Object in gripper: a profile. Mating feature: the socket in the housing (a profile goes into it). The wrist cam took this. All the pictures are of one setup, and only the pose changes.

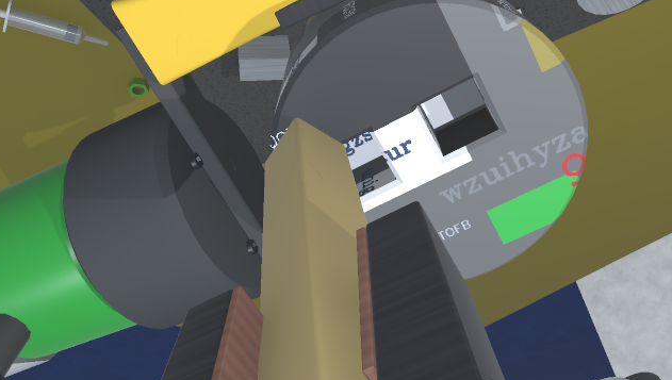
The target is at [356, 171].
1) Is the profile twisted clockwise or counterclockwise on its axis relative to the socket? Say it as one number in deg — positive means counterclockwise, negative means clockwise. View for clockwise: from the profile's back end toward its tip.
27.1
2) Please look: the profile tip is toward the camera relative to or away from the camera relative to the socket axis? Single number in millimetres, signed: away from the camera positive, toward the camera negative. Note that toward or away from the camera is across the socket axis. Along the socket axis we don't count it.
-5.7
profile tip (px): [305, 155]
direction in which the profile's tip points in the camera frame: [-0.09, -0.37, 0.92]

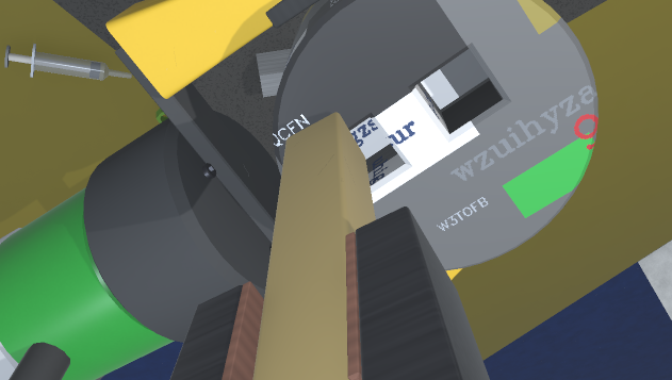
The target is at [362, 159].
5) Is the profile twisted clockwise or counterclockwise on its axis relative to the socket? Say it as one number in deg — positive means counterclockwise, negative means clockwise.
-7.6
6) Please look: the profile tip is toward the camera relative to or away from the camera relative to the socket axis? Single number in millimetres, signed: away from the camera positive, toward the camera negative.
-3.6
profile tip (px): [326, 150]
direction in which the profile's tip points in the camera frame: [-0.03, -0.39, 0.92]

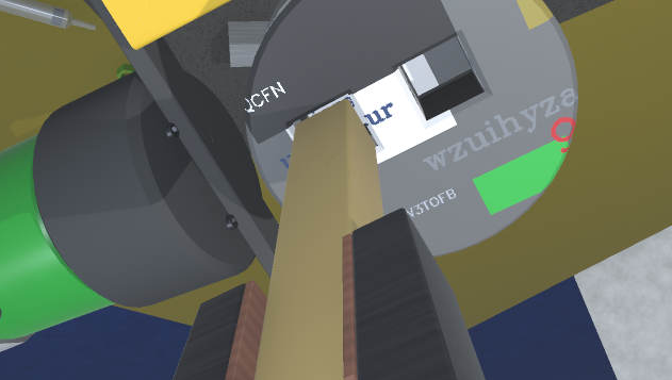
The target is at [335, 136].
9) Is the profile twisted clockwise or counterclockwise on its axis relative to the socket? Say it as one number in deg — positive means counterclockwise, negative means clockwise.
0.0
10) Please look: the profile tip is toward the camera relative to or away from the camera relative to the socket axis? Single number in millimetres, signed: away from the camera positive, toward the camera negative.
0.0
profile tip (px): [335, 136]
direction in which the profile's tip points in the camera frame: [0.00, -0.43, 0.90]

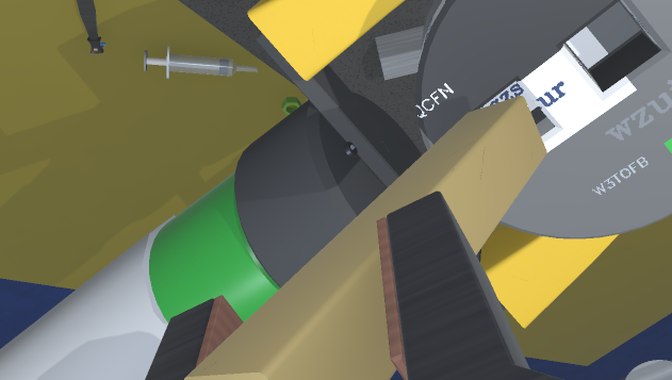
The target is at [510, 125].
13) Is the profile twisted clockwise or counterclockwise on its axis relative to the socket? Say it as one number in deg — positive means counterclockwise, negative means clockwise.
-14.9
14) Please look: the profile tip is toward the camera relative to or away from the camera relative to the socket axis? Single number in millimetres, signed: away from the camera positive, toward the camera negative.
-3.4
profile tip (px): [505, 134]
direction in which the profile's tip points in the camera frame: [0.51, -0.40, 0.76]

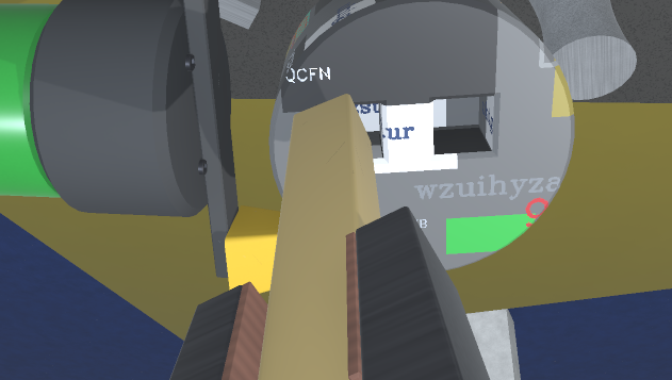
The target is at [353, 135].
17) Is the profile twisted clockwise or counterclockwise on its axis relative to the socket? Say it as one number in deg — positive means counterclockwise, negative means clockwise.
19.1
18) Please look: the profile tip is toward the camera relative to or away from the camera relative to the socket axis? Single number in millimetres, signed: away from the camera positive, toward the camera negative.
-5.7
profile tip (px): [332, 130]
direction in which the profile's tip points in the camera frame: [-0.01, -0.45, 0.89]

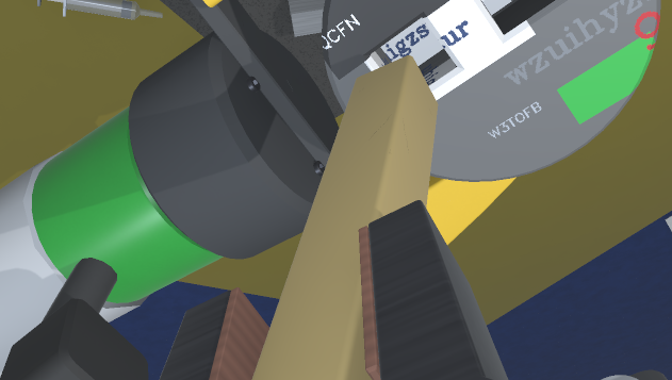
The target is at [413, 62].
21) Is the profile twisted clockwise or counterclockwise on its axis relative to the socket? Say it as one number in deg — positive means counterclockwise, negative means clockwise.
-8.5
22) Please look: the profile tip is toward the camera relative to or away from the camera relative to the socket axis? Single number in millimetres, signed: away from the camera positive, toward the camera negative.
2.8
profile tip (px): [396, 93]
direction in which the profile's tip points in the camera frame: [0.18, -0.56, 0.81]

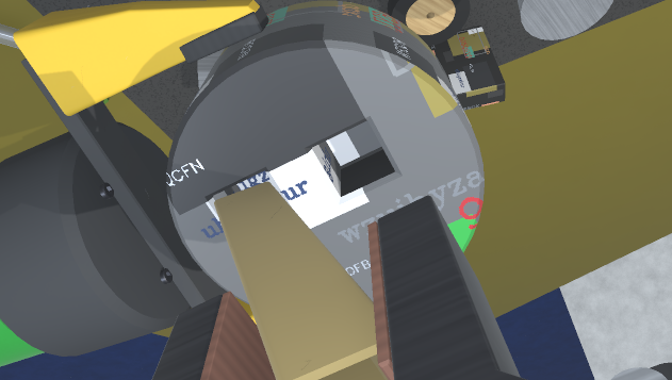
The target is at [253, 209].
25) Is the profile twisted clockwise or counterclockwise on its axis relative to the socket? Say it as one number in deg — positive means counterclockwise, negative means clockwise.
-12.2
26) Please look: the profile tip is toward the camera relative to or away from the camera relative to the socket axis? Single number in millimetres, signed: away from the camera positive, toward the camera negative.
0.2
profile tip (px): [251, 217]
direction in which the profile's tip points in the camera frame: [-0.26, -0.16, 0.95]
